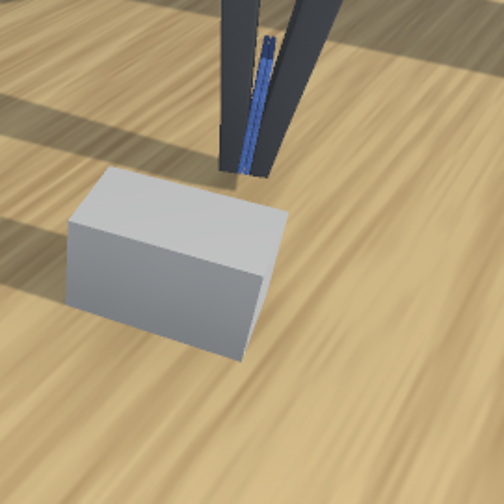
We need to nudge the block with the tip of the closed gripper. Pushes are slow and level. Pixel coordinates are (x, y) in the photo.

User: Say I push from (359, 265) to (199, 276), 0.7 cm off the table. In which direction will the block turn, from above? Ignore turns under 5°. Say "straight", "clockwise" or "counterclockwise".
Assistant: straight

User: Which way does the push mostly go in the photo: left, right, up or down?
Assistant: left
